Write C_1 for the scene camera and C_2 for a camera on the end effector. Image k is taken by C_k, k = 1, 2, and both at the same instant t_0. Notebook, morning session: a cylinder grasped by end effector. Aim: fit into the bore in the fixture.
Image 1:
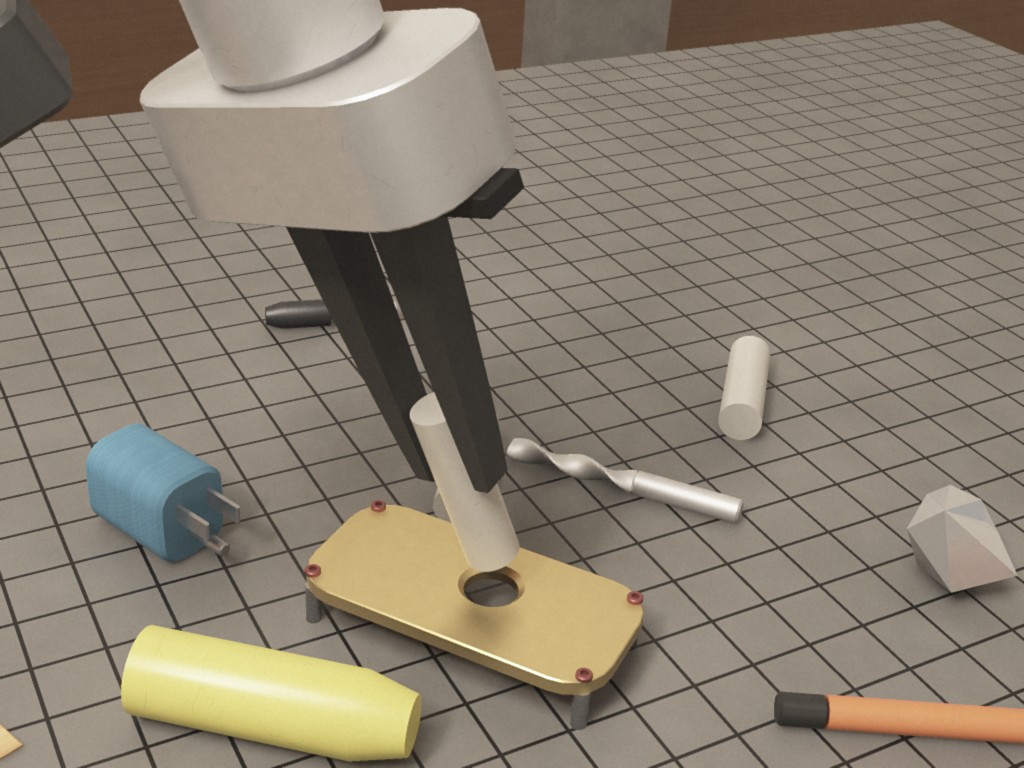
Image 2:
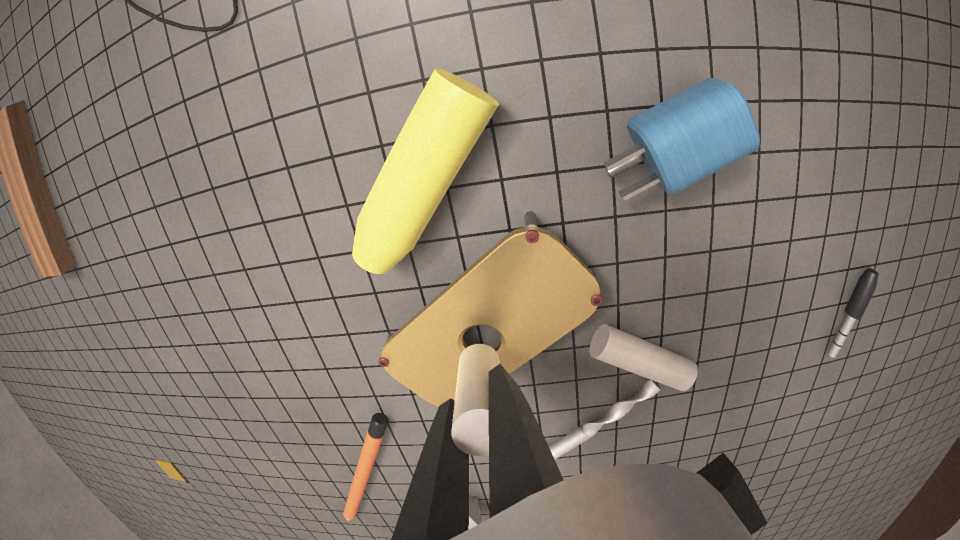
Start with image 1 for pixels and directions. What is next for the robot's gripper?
Tilt the cylinder's tail end 19° right and 3° away from the camera, pivoting on its tip. Then guide it straight in.

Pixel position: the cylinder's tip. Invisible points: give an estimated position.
[493, 552]

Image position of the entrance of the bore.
[491, 584]

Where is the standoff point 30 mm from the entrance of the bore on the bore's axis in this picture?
[496, 507]

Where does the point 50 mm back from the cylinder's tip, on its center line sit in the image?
[444, 424]

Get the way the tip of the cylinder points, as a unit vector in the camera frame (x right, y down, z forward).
[0.27, 0.80, 0.53]

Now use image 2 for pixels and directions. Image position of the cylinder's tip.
[479, 362]

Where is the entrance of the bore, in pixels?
[481, 343]

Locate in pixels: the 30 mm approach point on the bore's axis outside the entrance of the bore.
[476, 391]

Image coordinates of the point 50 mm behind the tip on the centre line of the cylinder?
[479, 422]

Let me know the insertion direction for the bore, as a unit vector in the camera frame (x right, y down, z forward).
[0.07, -0.49, 0.87]

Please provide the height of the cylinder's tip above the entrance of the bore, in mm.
12.9 mm

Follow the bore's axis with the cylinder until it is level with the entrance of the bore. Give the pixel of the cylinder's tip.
[481, 343]

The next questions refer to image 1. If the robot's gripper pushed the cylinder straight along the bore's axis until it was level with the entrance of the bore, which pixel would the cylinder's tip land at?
[490, 585]
